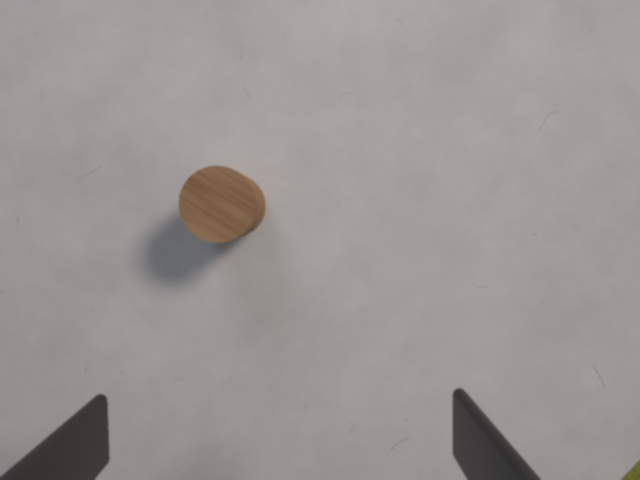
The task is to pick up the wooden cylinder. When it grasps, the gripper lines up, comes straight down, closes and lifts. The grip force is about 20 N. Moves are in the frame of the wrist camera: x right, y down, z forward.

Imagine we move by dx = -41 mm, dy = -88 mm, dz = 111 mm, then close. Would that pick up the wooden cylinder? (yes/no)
yes
